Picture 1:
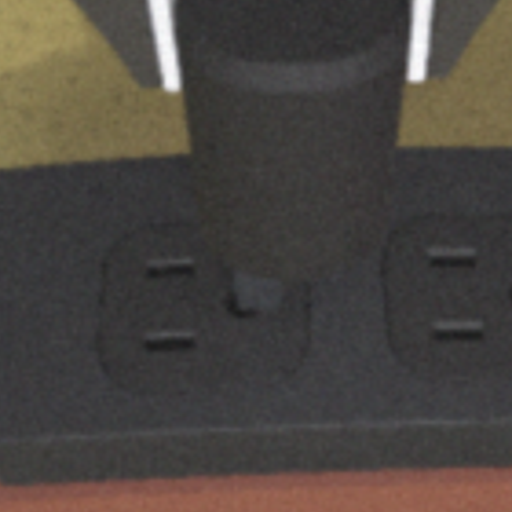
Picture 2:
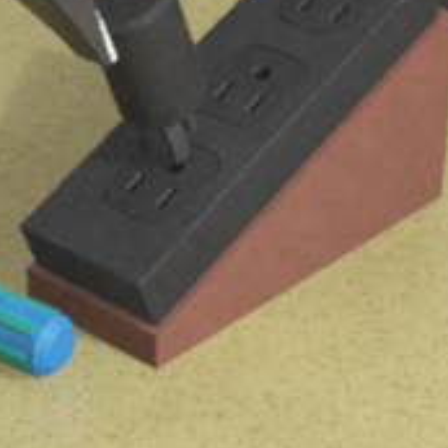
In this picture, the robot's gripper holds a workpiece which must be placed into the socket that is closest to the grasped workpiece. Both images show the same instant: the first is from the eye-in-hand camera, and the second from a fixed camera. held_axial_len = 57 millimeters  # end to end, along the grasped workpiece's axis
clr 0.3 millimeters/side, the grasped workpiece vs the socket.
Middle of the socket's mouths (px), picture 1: [203, 302]
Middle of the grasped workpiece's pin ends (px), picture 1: [293, 268]
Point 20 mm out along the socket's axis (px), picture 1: [189, 232]
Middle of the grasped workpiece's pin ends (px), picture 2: [178, 139]
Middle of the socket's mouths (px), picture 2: [161, 179]
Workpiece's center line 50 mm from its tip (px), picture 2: [133, 14]
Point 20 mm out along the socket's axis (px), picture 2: [144, 133]
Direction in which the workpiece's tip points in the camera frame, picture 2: [0.28, 0.67, 0.69]
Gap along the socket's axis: 2.1 mm
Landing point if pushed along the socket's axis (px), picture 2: [180, 144]
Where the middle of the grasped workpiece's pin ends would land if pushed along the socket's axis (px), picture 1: [293, 275]
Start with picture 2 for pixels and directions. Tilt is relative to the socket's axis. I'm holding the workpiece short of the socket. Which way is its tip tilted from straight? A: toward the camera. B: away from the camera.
A
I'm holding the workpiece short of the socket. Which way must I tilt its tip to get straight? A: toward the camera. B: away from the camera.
B
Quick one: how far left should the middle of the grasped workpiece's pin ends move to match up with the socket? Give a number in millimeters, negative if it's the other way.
8.7
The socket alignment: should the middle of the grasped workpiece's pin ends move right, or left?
Left
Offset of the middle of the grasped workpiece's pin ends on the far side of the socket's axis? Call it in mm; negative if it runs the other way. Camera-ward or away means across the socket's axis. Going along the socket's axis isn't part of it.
11.2
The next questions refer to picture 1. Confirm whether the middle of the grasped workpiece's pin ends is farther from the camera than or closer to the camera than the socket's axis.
Farther
